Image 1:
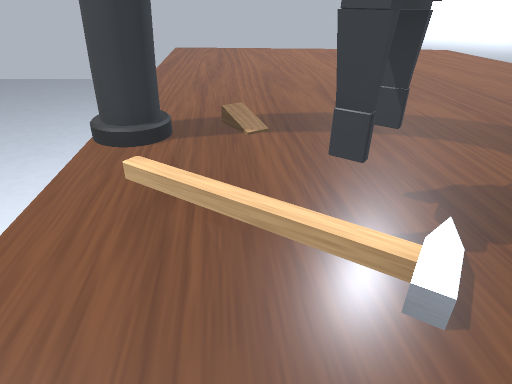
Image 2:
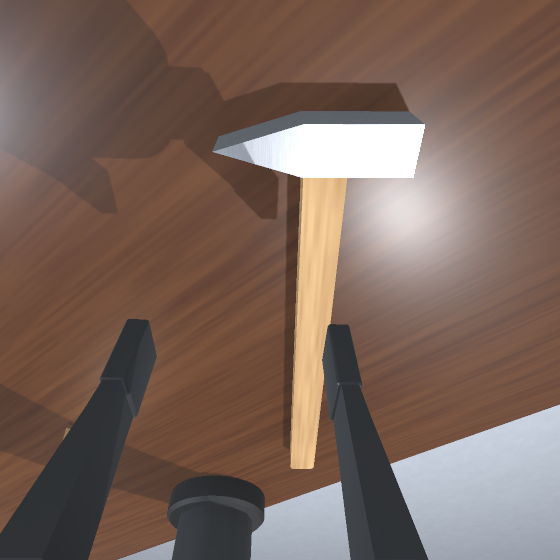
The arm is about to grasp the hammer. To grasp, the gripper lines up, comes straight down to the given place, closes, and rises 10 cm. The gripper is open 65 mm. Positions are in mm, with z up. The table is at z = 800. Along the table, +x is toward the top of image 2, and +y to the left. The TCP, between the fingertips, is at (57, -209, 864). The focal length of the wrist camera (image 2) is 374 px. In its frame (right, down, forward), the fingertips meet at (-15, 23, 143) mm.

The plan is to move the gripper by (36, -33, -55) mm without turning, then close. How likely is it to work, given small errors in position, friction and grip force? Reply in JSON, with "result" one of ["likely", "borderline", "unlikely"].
{"result": "borderline"}

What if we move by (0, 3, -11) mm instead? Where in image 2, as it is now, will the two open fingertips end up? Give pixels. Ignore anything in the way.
(153, 318) and (314, 322)

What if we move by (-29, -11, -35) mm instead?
(205, 328) and (335, 331)
